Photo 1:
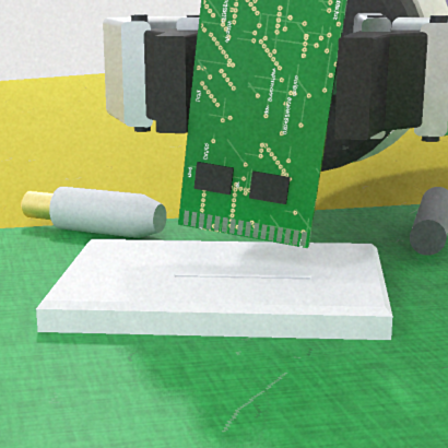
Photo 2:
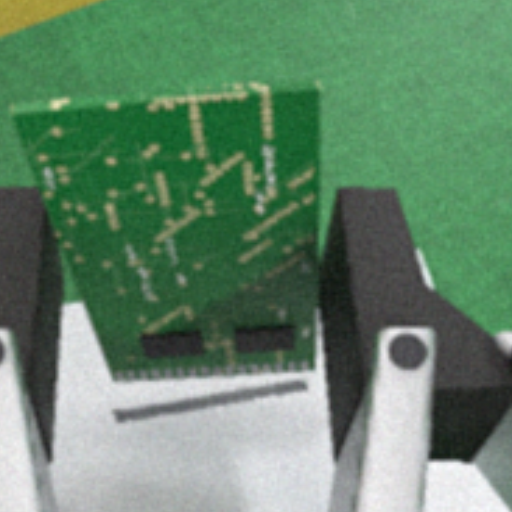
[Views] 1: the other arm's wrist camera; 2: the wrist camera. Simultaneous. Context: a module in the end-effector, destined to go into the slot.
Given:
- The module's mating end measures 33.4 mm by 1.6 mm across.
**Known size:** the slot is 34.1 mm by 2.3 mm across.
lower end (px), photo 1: (242, 236)
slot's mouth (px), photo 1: (242, 276)
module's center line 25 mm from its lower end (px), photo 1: (255, 134)
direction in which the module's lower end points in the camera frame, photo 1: [-0.11, 0.91, 0.40]
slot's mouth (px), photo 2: (211, 400)
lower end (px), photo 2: (214, 373)
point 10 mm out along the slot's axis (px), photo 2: (214, 374)
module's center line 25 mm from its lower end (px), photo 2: (200, 295)
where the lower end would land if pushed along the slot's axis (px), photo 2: (211, 400)
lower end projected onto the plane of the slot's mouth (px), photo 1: (242, 276)
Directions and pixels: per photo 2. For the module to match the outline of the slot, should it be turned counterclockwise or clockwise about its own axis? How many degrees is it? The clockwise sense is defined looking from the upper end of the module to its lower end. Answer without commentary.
11° counterclockwise
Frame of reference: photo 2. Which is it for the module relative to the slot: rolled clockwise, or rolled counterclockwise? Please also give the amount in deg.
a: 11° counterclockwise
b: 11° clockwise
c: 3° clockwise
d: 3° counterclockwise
b
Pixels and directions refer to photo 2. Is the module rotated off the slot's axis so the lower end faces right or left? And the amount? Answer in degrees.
7° right
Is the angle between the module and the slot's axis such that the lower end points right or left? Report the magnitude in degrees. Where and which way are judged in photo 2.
7° right
